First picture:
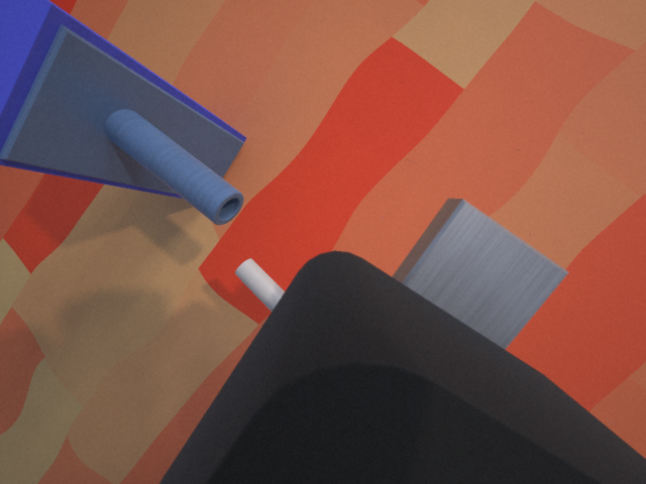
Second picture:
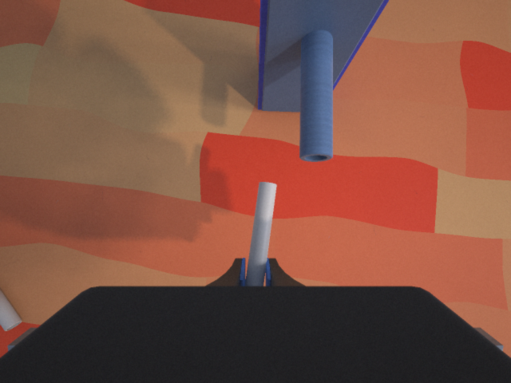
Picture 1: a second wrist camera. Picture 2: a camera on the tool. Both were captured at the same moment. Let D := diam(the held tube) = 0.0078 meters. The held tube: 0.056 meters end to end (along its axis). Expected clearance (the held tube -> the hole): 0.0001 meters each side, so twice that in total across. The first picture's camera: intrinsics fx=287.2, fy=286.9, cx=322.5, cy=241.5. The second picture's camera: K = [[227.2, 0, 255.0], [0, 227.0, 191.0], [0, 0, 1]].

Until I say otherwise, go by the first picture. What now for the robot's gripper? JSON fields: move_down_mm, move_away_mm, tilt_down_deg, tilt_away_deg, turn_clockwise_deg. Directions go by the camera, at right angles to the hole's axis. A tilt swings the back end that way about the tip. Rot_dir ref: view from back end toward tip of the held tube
{"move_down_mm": -11.4, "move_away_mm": -19.2, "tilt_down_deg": -6, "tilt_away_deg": -1, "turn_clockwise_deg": 0}
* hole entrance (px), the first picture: (229, 209)
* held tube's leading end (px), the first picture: (243, 266)
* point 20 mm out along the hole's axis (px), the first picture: (280, 248)
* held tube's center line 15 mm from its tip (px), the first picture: (272, 296)
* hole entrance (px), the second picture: (315, 158)
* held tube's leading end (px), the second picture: (267, 183)
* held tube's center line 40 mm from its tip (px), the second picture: (255, 277)
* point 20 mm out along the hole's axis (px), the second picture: (315, 211)
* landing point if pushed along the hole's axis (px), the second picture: (268, 165)
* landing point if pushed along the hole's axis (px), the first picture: (226, 252)
